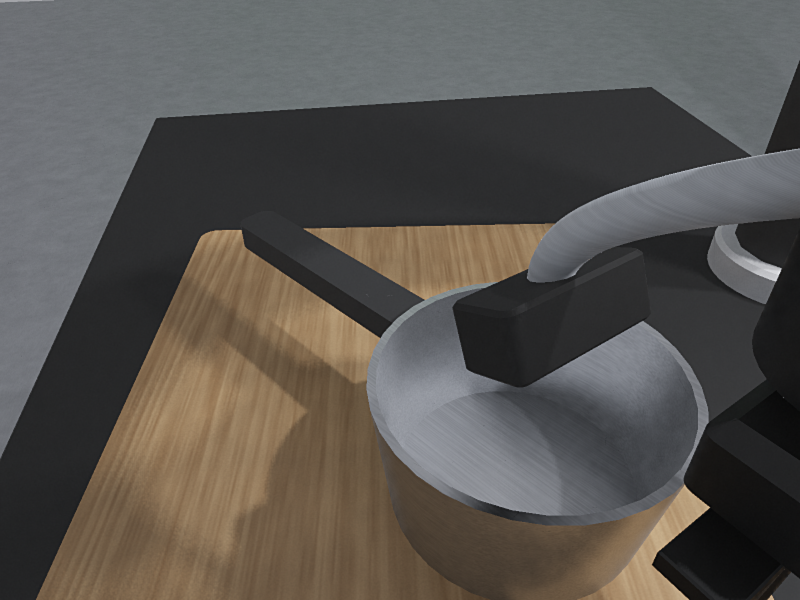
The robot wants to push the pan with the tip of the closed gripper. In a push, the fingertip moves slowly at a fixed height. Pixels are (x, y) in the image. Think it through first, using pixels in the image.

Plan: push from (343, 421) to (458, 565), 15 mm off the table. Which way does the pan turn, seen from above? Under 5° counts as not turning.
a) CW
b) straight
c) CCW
Center of mass: (503, 432)
Looking along the push, its line passes 49 mm right of the center of mass.
Pushing on the right turns it counterclockwise.
Answer: c
